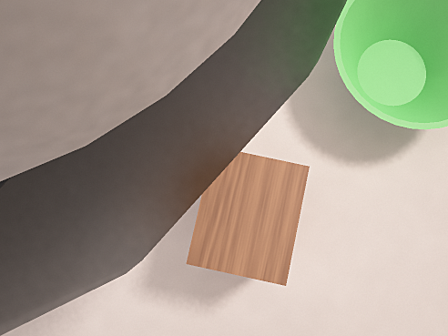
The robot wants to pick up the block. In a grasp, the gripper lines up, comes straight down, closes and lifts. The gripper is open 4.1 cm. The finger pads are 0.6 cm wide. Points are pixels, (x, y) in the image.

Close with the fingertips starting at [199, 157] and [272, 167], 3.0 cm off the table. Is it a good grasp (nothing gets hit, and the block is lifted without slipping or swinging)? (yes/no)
no
